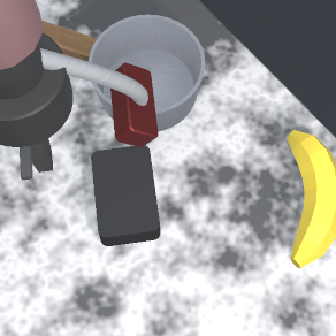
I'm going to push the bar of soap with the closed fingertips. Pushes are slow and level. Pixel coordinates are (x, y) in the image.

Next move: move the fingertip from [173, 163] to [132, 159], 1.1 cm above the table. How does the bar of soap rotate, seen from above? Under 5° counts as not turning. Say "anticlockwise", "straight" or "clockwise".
anticlockwise
